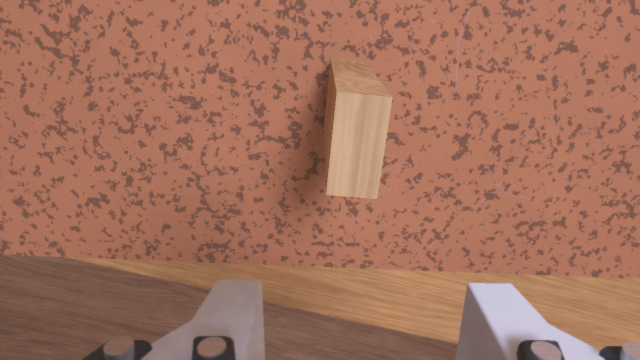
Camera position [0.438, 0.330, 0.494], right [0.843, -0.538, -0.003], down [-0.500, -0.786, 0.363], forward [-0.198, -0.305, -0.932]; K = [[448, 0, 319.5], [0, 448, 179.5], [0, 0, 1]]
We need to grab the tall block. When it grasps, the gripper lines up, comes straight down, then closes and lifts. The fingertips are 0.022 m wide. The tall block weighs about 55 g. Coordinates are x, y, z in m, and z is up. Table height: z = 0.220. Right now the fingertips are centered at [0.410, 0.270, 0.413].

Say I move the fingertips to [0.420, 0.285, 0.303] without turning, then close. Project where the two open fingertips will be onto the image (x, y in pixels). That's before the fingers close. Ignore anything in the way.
[293, 121] and [394, 123]

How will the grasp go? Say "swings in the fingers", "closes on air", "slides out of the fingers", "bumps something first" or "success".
success

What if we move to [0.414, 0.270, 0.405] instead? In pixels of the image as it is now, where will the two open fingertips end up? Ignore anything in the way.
[280, 294] and [466, 297]
